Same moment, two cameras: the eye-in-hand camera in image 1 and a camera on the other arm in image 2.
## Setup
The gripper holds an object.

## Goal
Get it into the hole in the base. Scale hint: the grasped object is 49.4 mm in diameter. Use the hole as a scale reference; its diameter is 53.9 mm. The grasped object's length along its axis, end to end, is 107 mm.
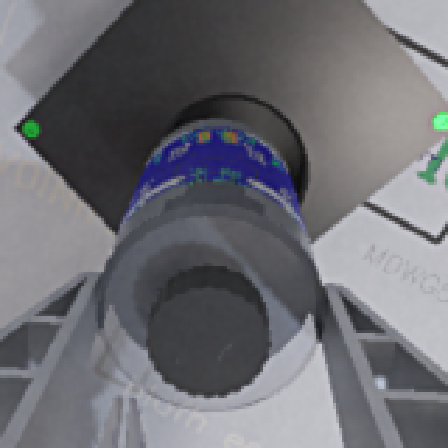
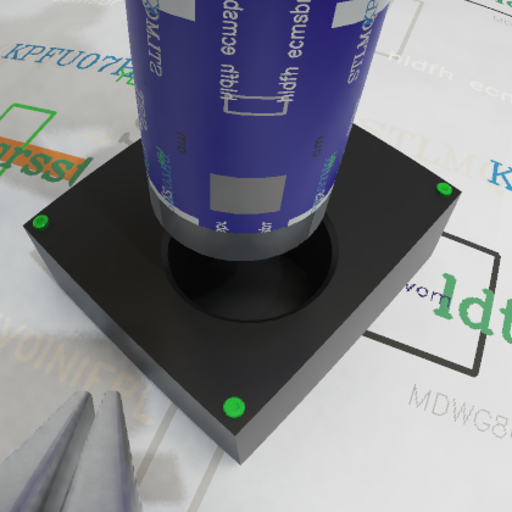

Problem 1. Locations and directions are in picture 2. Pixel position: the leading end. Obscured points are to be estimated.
[239, 189]
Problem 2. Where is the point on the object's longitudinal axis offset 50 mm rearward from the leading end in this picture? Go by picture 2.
[251, 40]
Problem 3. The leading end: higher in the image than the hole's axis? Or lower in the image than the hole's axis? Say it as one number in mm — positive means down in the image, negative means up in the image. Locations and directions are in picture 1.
0.5
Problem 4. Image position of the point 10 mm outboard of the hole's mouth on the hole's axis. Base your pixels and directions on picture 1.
[227, 180]
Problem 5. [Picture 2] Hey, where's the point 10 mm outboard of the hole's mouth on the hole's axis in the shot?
[249, 224]
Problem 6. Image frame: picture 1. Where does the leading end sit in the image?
[215, 192]
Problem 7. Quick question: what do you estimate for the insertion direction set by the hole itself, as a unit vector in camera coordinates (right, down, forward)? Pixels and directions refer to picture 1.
[0.14, -0.34, 0.93]
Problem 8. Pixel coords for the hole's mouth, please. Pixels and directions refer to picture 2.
[249, 243]
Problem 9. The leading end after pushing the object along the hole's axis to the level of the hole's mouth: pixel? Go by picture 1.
[221, 175]
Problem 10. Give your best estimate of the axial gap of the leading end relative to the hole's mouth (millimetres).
26.4 mm
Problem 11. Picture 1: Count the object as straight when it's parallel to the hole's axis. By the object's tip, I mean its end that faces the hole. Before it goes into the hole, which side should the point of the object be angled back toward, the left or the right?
It should be angled back toward the right.
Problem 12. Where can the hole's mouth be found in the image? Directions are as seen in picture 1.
[229, 174]
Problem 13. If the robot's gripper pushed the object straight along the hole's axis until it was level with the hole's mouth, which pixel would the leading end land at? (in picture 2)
[241, 244]
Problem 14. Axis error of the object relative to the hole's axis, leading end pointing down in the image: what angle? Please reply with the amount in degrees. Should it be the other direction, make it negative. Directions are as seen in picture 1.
-3
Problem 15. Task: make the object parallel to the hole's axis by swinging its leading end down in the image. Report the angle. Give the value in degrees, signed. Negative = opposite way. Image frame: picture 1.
3
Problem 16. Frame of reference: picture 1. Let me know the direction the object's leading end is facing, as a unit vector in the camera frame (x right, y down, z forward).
[0.07, -0.38, 0.92]
